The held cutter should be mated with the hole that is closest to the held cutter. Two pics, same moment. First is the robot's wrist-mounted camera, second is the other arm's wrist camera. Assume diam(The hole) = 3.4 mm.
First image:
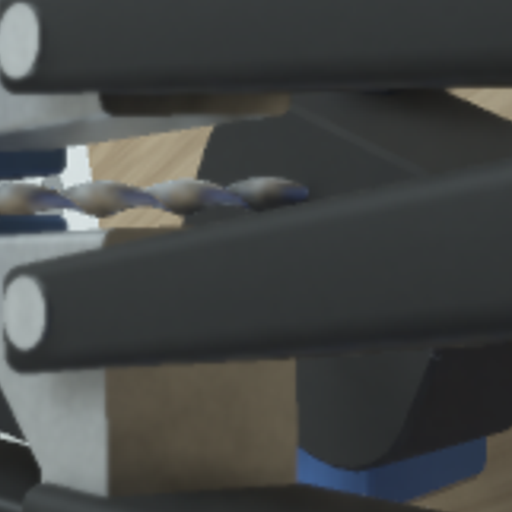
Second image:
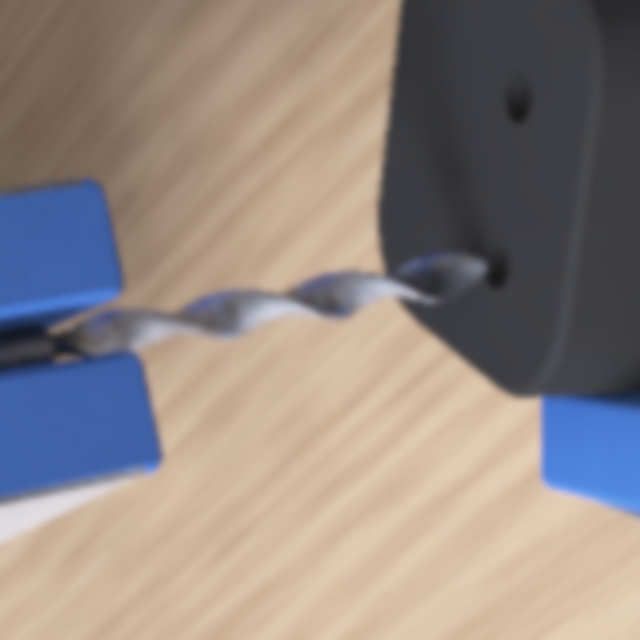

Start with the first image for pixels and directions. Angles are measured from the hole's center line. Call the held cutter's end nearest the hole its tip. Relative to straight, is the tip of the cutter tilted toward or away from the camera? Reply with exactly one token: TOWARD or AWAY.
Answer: TOWARD
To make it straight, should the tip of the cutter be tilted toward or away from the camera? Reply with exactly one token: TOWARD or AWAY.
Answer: AWAY
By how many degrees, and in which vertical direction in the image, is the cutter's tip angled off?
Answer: 9° down
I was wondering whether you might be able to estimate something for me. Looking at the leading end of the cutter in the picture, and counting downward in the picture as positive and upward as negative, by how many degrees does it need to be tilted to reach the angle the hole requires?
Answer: -9°
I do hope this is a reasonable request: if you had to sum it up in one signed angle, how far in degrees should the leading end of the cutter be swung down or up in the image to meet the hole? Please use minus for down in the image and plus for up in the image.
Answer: +9°
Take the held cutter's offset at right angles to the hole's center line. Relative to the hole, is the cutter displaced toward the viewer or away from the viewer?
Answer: Toward the viewer
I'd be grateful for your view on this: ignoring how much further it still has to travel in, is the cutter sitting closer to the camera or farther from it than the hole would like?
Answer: closer
